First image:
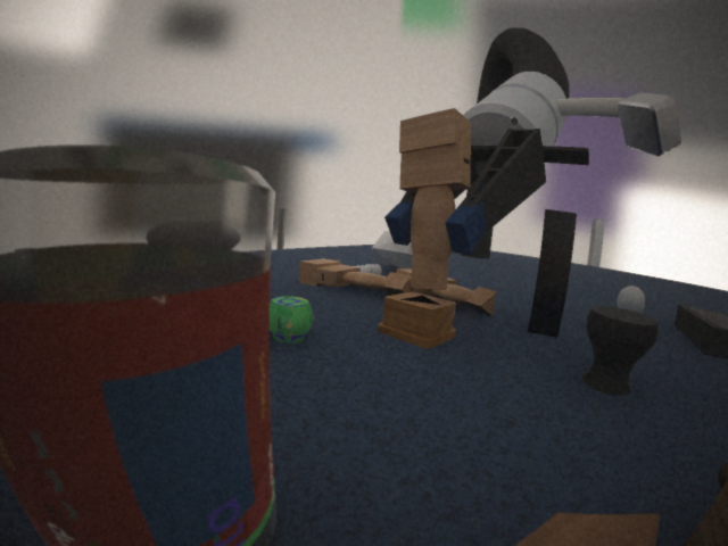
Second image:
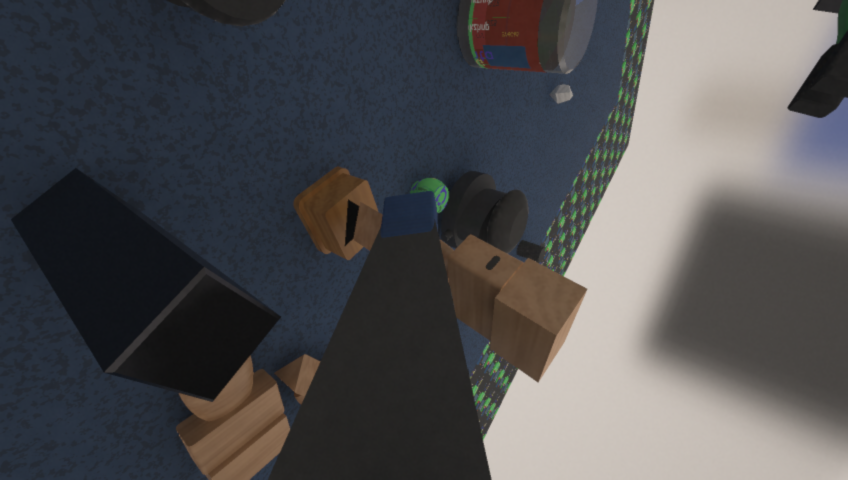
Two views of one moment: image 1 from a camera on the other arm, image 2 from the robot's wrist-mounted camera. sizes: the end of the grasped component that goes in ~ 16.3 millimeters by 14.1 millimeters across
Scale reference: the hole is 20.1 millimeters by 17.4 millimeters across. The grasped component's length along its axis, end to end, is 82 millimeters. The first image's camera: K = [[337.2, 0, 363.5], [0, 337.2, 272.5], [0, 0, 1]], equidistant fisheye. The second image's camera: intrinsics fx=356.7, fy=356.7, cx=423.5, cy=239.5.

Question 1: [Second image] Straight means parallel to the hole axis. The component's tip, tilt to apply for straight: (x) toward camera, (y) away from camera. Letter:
y

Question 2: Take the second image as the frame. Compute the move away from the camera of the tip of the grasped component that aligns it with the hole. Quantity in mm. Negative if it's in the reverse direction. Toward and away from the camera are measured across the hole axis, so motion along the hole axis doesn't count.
2.8

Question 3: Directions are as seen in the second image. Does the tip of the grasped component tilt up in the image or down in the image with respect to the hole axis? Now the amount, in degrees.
7° up
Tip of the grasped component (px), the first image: x=428, y=288
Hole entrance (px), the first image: x=421, y=299
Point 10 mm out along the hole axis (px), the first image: x=423, y=278
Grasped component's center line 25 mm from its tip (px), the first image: x=432, y=234
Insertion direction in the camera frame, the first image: [-0.09, 0.98, 0.15]
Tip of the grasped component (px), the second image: x=365, y=219
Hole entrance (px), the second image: x=357, y=221
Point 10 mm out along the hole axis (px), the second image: x=374, y=228
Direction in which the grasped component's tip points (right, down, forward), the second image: [-0.75, -0.44, 0.49]
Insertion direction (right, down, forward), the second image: [-0.79, -0.32, 0.53]
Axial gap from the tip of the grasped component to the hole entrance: 6.2 mm
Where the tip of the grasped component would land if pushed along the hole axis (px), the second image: x=354, y=214
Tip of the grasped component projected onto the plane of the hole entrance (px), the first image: x=427, y=301

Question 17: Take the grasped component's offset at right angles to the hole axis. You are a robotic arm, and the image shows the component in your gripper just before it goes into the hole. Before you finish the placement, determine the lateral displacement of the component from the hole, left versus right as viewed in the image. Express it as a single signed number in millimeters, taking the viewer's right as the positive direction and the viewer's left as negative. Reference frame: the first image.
+2.9 mm

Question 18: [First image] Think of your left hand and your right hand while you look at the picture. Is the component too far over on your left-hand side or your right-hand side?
It's too far over on the right-hand side.
